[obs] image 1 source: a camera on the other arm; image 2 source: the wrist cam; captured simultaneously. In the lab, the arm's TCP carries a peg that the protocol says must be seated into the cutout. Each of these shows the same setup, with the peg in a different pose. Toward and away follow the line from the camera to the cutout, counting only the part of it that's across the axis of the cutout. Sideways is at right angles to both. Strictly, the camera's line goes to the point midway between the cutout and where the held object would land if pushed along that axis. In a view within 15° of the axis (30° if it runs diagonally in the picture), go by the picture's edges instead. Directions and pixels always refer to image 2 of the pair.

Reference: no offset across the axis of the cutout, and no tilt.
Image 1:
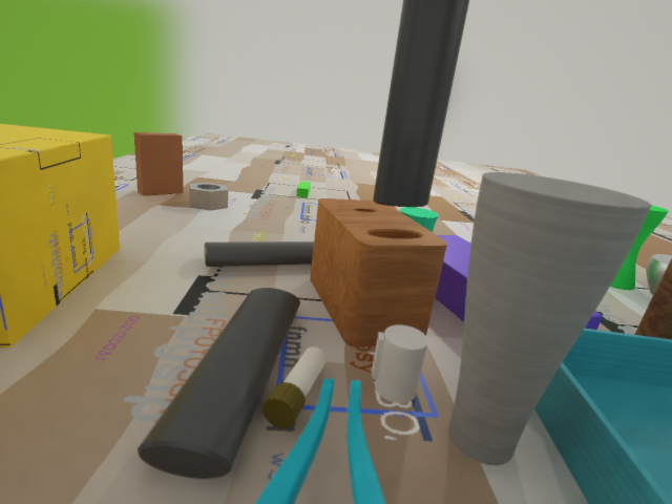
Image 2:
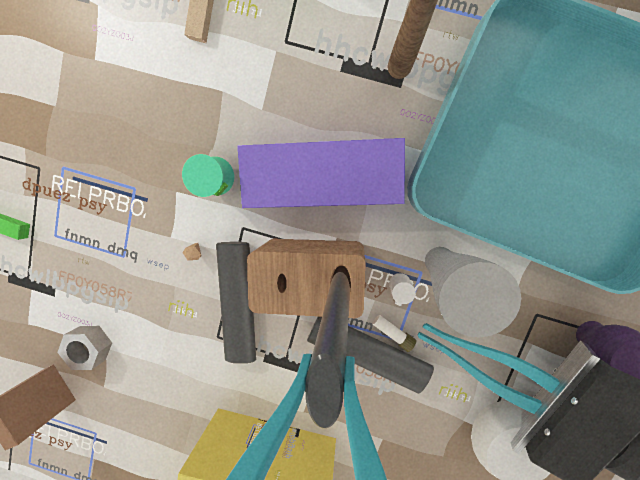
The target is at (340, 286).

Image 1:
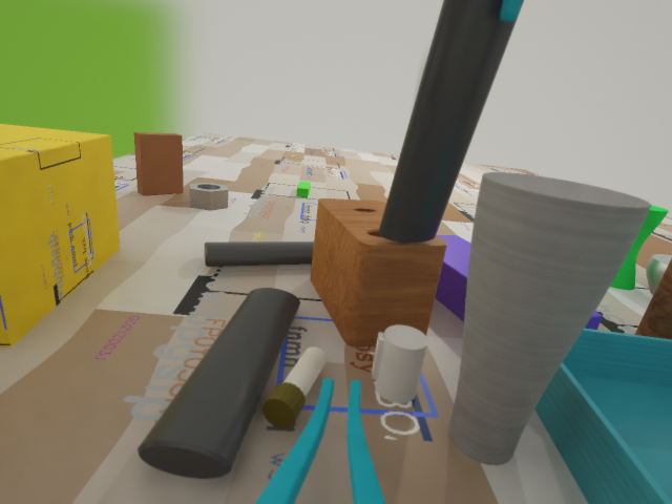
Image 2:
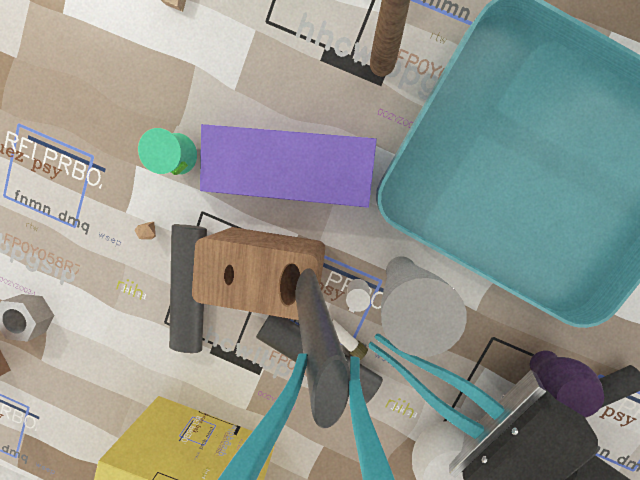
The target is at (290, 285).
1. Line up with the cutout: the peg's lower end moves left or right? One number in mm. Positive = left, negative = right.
+11

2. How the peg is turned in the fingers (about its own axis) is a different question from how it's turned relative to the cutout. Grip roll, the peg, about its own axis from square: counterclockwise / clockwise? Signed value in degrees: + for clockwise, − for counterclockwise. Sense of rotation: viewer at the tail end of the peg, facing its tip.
+8

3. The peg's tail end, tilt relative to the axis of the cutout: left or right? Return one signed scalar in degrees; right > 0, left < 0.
+12

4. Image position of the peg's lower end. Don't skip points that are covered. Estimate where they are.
(306, 289)

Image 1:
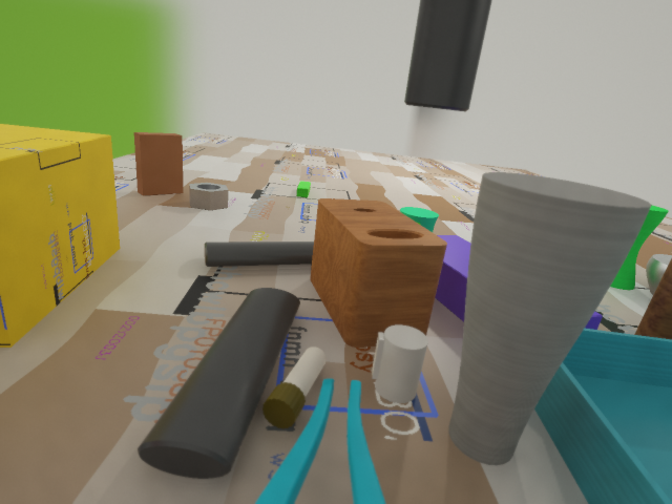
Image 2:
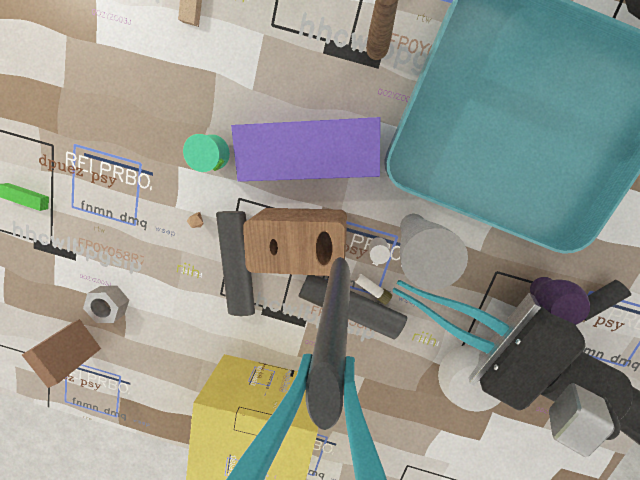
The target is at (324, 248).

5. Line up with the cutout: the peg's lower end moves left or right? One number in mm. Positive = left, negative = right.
+17

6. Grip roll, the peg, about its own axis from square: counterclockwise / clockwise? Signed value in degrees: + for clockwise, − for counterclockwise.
0

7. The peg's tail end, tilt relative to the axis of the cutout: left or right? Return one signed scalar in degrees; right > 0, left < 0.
0

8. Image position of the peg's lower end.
(340, 277)
